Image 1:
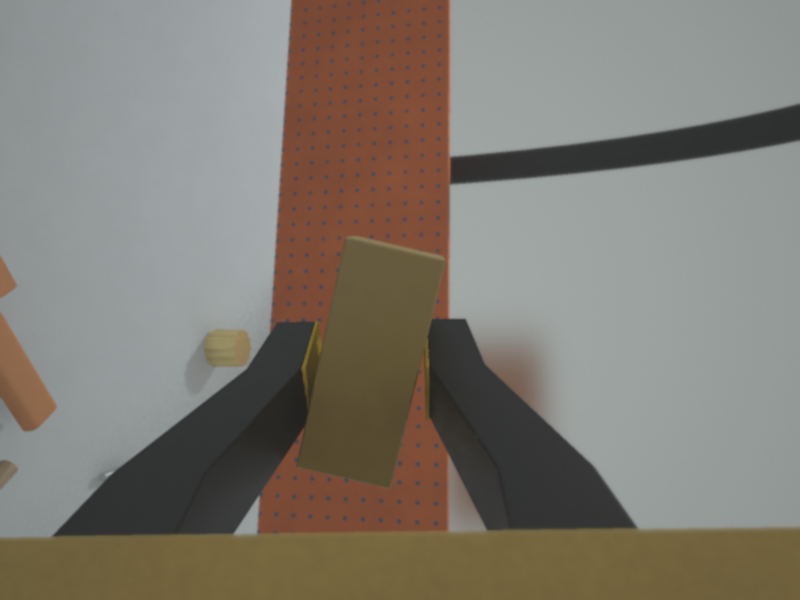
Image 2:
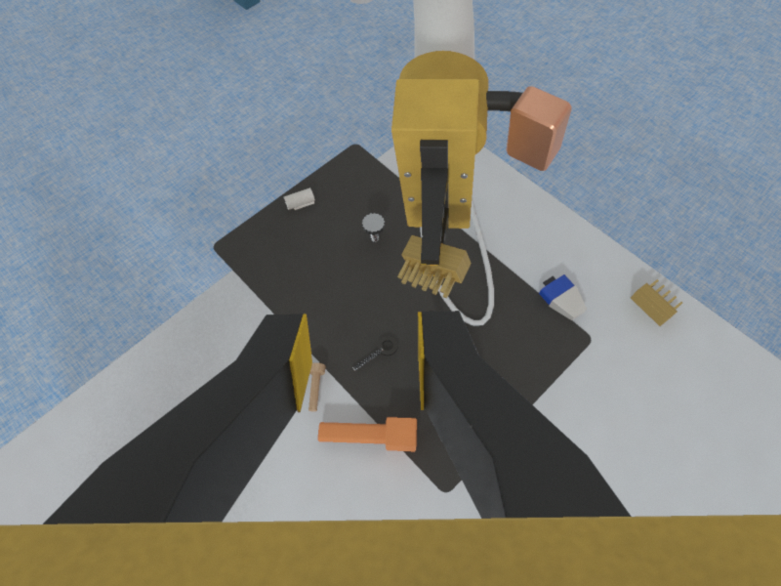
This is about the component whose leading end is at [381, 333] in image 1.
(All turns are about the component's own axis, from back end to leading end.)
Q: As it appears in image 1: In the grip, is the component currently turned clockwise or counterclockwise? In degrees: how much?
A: 14 degrees clockwise

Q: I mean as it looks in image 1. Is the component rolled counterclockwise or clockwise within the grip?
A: Clockwise

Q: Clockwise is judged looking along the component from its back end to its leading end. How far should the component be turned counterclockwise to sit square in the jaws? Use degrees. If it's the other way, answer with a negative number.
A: 14

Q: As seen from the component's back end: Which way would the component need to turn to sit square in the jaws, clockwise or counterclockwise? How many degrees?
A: 14 degrees counterclockwise
